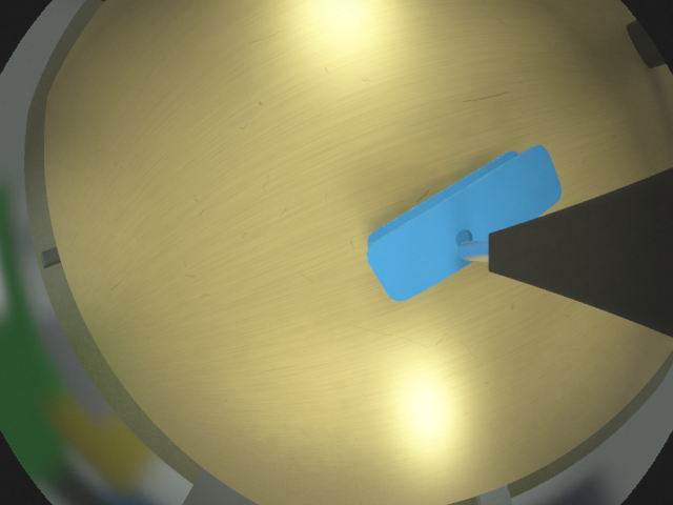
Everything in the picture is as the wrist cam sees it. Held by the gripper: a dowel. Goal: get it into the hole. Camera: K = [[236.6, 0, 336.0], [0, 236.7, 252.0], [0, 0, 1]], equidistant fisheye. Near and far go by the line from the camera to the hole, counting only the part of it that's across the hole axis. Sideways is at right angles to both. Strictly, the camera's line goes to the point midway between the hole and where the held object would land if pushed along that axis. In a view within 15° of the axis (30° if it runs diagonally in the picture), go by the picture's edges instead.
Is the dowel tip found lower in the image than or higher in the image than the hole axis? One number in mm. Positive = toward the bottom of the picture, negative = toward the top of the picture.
4.8

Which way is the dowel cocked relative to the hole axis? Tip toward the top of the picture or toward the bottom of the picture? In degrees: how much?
16.5 degrees down

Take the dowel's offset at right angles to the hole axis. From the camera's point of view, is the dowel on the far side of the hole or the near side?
The far side

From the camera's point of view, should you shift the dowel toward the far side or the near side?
The near side
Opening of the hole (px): (464, 239)
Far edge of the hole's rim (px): (471, 243)
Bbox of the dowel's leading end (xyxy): [458, 243, 470, 258]
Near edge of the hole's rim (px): (457, 234)
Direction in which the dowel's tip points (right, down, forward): [0.00, 0.00, 1.00]
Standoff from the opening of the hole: 1.2 mm
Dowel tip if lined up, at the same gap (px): (465, 239)
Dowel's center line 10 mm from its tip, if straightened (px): (472, 256)
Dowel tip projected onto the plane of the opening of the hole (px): (463, 250)
